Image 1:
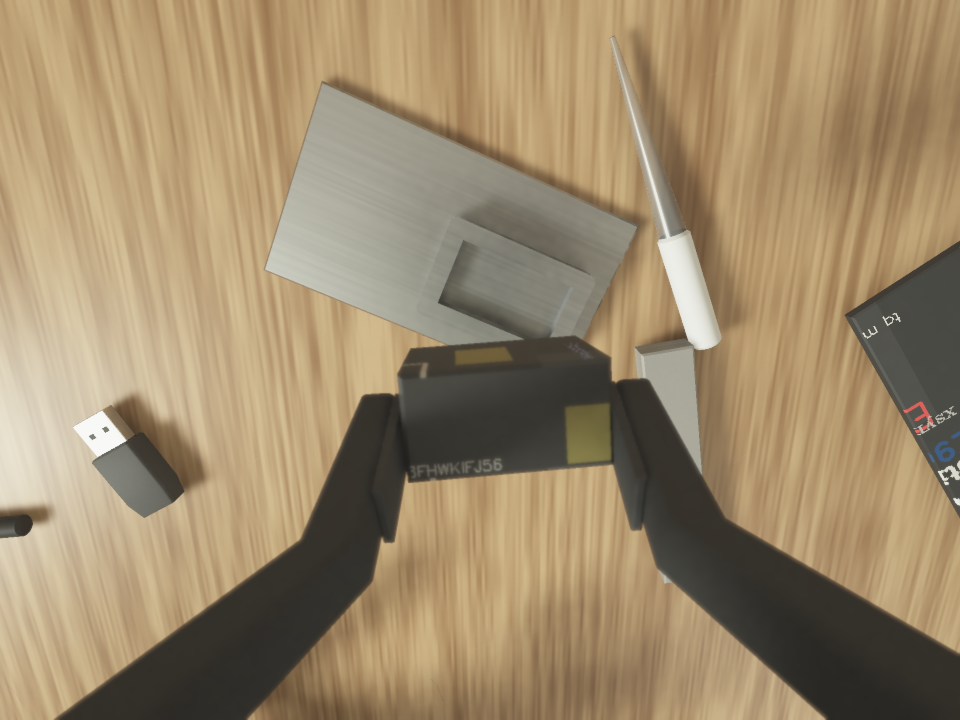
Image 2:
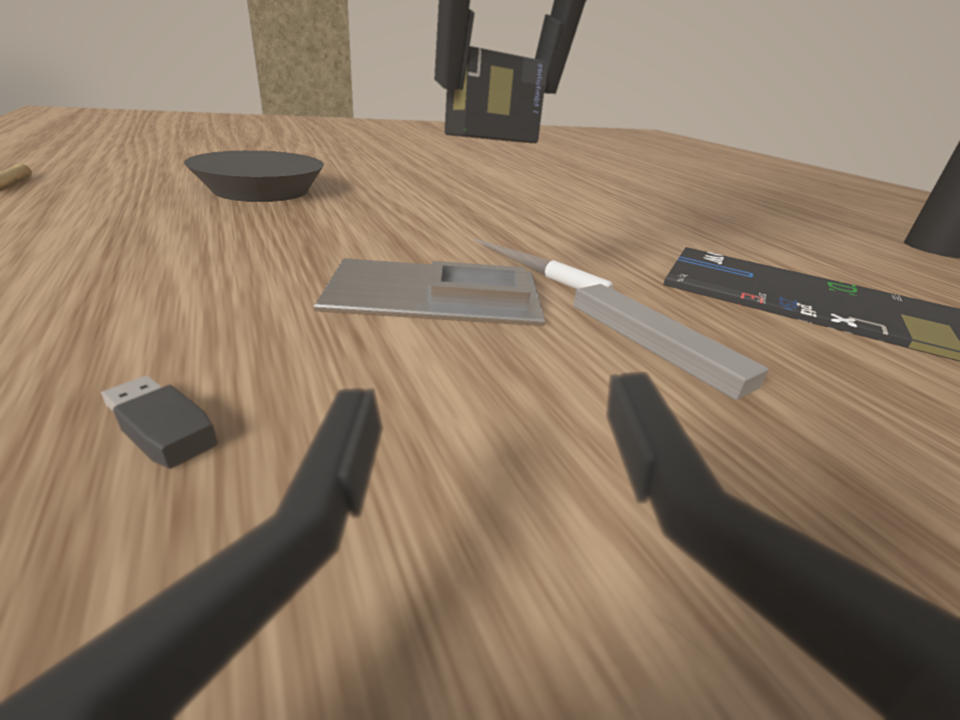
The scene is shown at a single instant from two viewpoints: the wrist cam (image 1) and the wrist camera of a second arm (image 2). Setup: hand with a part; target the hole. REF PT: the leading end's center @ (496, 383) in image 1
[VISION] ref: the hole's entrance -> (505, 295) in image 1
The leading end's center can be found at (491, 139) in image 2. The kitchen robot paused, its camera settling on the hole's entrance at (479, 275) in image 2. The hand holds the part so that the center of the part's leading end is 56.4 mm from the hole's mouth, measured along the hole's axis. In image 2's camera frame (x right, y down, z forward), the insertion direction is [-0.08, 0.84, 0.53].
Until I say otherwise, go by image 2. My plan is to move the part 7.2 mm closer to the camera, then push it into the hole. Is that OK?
Not yet. That move goes the wrong way. Swing the part's rear end 8° closer to the camera, pivoting on its leading end. Twist it 27° clockwise, as seen from its rear end. Move the part 7.2 mm farther from the camera. Then push it straight in.
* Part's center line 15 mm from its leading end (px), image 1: (502, 402)
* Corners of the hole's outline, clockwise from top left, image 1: (463, 240), (573, 288), (545, 348), (437, 303)
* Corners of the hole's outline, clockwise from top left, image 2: (442, 265), (515, 270), (518, 287), (440, 281)
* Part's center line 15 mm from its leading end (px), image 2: (495, 93)
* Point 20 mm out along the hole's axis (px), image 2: (483, 231)
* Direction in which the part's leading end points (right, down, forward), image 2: [-0.09, 0.91, 0.41]
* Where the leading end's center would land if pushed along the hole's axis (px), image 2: (478, 282)
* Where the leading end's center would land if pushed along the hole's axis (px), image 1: (494, 318)
